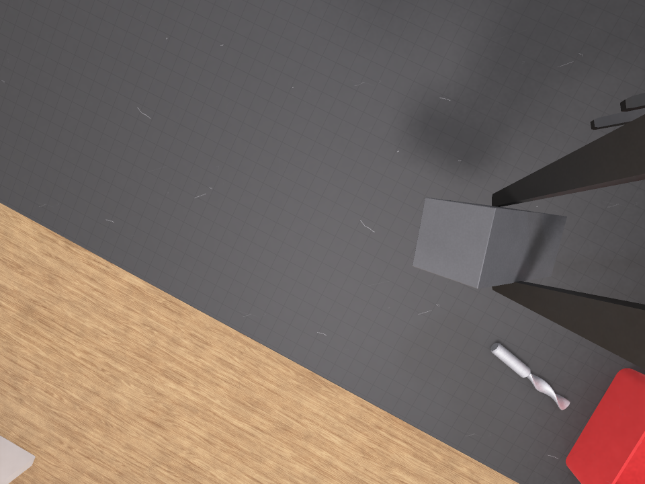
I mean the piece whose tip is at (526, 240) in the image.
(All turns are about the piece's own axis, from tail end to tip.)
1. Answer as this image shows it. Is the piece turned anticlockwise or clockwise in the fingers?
Clockwise

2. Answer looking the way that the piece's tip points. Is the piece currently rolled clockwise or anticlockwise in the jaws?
Clockwise

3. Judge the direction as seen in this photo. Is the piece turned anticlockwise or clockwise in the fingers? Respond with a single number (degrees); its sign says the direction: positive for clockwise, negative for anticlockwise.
12.9

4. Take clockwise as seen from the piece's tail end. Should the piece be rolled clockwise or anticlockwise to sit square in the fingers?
Anticlockwise
